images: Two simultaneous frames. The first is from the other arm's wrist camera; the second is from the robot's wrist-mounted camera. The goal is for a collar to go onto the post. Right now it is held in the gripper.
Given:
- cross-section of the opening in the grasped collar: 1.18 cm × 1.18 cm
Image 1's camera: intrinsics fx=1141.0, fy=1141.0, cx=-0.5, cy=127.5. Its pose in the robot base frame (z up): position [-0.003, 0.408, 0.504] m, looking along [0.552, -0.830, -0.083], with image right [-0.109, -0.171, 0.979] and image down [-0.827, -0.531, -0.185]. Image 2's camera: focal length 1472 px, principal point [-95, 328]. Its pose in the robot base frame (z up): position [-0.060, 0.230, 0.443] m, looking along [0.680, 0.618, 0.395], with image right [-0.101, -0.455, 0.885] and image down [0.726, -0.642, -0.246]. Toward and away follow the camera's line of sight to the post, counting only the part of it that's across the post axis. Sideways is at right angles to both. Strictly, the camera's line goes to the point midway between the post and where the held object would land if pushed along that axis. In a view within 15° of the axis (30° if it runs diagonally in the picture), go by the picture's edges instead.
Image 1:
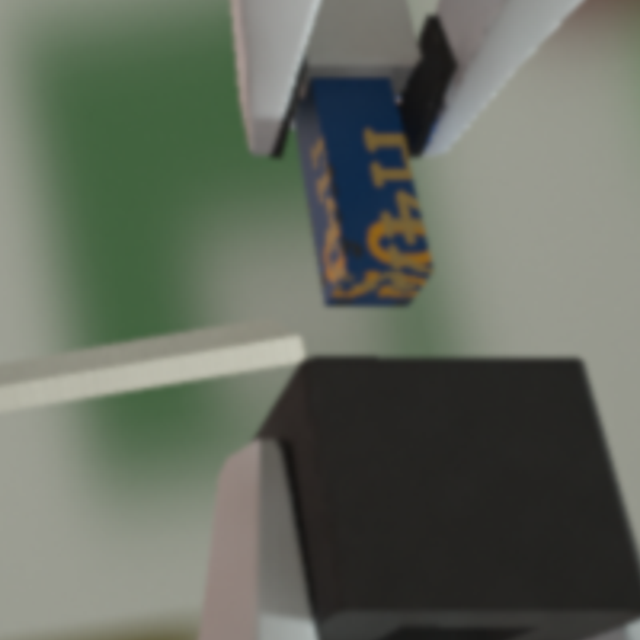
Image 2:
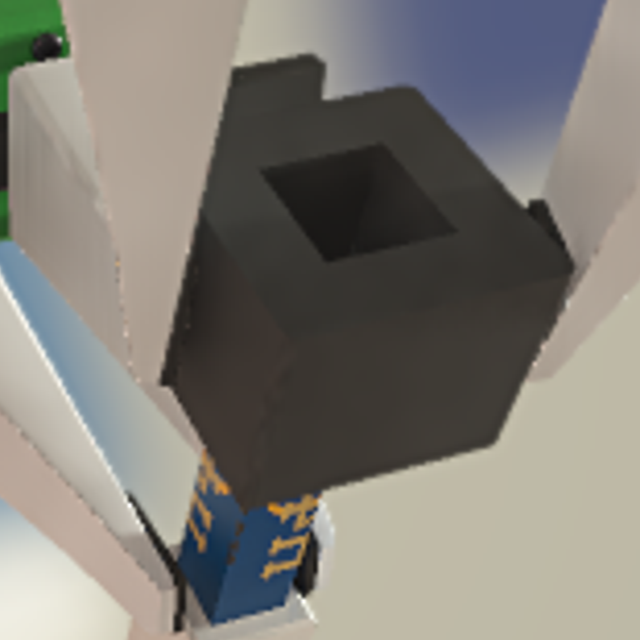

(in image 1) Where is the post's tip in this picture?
[377, 290]

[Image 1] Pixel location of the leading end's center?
[402, 403]

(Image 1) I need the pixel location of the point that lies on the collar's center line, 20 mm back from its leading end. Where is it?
[445, 623]

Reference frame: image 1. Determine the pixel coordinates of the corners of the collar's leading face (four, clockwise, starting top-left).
[301, 354], [589, 355], [485, 443], [248, 442]

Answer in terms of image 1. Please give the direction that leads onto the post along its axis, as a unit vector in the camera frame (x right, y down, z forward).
[0.00, -0.84, 0.54]

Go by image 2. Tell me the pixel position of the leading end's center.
[305, 375]

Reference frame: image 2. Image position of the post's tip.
[269, 446]

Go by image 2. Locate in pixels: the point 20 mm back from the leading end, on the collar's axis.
[352, 211]

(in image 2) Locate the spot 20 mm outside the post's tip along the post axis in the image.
[309, 301]

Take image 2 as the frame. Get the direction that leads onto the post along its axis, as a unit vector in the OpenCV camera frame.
[0.00, 0.69, 0.72]

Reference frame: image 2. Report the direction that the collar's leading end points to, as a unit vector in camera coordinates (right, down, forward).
[0.00, 0.69, 0.72]

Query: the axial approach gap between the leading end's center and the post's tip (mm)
11.4 mm

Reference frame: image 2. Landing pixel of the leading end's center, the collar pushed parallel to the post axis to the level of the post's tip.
[281, 454]

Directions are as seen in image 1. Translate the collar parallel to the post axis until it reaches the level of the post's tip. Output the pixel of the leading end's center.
[381, 295]

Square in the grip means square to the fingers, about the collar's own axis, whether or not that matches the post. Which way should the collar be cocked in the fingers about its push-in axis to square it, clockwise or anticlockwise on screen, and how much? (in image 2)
clockwise, 16.9°

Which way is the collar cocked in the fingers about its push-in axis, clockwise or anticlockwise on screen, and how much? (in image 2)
anticlockwise, 16.9°

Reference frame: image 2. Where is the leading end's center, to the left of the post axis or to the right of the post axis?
right

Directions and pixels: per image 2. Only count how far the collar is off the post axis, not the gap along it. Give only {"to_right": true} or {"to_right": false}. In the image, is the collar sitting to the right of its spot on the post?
{"to_right": true}

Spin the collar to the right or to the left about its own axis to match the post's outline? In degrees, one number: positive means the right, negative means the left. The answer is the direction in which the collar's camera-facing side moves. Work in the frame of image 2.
0.0
